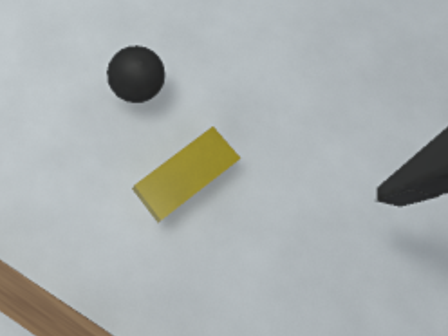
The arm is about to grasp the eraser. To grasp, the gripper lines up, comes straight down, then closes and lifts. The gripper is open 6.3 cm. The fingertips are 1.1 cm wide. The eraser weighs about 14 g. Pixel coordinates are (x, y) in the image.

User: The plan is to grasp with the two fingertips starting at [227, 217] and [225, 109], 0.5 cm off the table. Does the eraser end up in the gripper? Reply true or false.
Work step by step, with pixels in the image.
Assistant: Way in: clear.
The fingers overlap it by 0.7 cm from their tips.
They meet a corner or a slope.
That's too steep for friction to hold.
Answer: false
